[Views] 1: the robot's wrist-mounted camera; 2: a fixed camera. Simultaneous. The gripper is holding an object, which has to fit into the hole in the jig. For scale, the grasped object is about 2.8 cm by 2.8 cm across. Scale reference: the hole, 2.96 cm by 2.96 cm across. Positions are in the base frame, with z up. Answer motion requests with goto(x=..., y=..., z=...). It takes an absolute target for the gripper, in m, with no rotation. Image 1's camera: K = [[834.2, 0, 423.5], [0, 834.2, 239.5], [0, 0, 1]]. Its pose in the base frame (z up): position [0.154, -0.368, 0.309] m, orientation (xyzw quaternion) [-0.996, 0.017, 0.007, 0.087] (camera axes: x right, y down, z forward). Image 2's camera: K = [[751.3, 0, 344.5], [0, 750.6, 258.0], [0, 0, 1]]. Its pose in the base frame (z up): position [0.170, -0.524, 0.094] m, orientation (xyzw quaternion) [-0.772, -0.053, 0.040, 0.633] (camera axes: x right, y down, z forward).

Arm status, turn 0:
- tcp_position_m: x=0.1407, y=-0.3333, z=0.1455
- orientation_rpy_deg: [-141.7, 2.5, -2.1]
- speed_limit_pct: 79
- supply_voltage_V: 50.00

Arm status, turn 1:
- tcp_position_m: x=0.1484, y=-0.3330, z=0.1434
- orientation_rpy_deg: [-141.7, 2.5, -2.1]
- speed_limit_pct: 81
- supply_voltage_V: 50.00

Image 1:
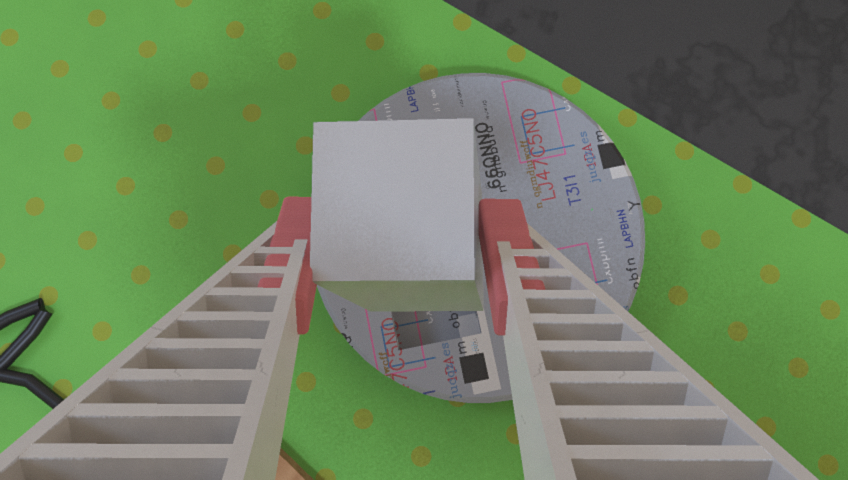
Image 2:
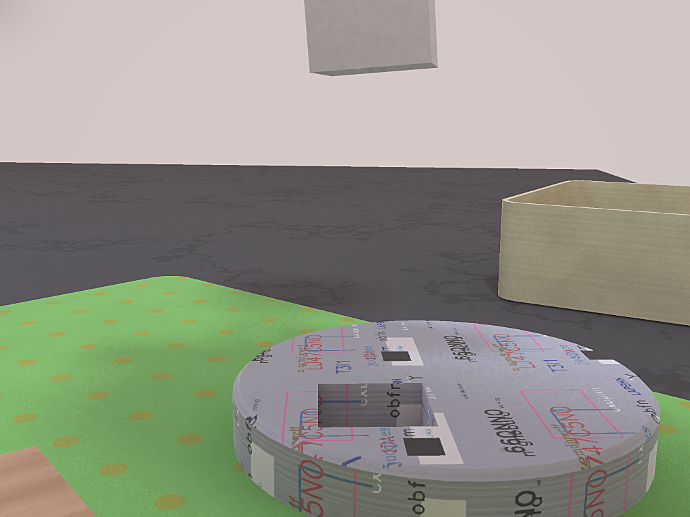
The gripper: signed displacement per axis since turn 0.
x=0.0077, y=0.0003, z=-0.0021
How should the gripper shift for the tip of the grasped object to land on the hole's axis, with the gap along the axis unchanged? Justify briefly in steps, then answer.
Now at x=0.1484, y=-0.3330, z=0.1434
Move by x=0.0004, y=-0.0026, z=0.0000
x: 0.1484 + 0.0004 = 0.1488
y: -0.3330 - 0.0026 = -0.3356
z: 0.1434 + 0.0000 = 0.1434
=> goto(x=0.1488, y=-0.3356, z=0.1434)
